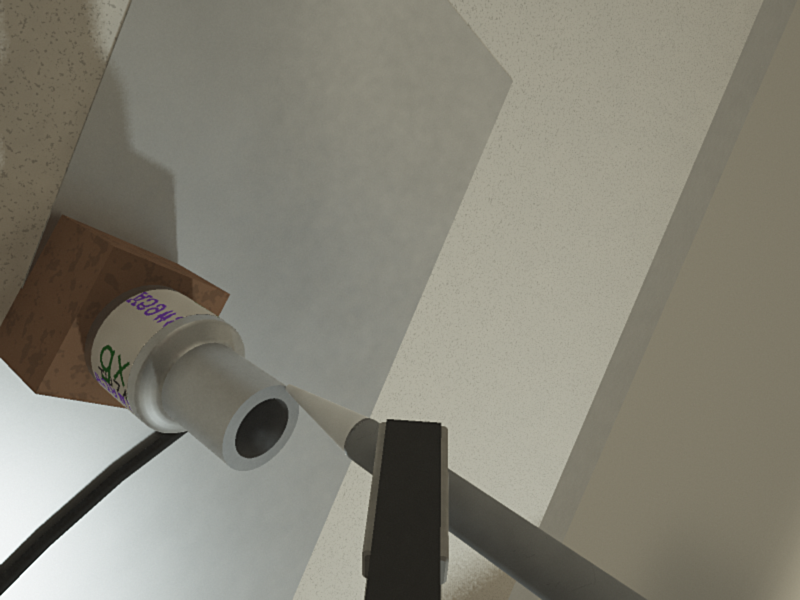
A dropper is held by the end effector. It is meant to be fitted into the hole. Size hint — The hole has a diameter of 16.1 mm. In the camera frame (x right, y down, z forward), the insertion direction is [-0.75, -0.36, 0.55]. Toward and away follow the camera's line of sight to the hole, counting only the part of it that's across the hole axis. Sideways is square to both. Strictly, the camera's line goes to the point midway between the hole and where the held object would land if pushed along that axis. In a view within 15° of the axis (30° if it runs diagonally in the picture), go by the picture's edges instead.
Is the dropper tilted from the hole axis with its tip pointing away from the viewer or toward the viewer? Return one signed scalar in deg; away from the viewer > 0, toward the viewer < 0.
1
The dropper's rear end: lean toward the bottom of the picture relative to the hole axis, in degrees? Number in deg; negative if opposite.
1
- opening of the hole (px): [262, 428]
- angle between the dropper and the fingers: 51°
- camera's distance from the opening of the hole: 15.6 cm
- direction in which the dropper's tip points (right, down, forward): [-0.74, -0.36, 0.57]
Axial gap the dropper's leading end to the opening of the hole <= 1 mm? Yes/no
yes
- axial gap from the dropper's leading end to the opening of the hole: 0 mm
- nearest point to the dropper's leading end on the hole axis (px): [263, 428]
